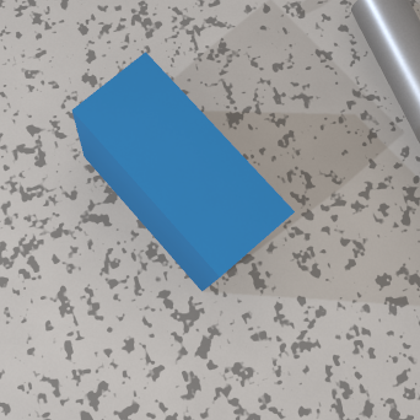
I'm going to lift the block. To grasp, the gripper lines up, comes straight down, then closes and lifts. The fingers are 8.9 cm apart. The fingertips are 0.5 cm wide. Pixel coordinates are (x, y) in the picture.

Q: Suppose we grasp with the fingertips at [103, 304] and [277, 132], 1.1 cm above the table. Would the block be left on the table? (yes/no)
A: no
